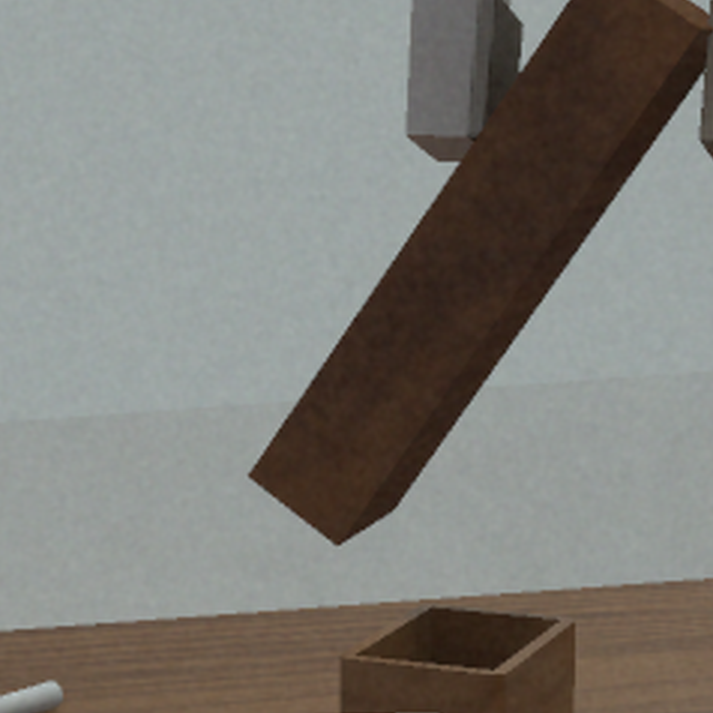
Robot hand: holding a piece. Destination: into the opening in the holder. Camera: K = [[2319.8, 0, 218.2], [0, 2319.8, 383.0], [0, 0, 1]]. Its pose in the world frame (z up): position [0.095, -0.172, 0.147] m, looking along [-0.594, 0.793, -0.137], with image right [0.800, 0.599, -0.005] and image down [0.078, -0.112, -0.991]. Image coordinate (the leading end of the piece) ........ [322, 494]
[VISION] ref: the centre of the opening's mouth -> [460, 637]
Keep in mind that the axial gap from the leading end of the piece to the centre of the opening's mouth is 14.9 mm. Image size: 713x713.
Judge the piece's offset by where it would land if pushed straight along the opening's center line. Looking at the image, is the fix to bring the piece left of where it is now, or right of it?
The fix is to bring it right.

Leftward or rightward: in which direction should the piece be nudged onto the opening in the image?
Rightward

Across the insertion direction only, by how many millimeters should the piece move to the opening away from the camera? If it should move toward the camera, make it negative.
-24 mm

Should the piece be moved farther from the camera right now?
No

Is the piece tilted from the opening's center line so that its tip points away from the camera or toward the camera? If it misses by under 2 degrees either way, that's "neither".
away

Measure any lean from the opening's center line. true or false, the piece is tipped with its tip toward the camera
false

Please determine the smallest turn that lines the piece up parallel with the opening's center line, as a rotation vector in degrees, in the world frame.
[9, -33, 0]

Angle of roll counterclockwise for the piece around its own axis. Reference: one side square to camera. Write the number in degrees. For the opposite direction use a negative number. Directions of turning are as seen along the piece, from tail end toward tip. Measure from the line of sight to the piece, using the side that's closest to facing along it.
-9.2

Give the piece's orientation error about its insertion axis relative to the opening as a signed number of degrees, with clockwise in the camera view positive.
-4.1°

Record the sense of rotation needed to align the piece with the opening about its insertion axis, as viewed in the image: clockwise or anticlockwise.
clockwise

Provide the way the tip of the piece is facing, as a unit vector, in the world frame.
[-0.54, -0.15, -0.82]

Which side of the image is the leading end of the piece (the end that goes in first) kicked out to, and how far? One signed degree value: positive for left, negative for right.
32.8°
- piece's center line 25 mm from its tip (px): [416, 358]
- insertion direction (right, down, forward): [0.01, 0.99, 0.14]
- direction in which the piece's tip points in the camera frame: [-0.52, 0.79, 0.31]
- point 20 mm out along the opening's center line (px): [462, 491]
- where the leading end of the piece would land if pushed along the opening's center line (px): [322, 594]
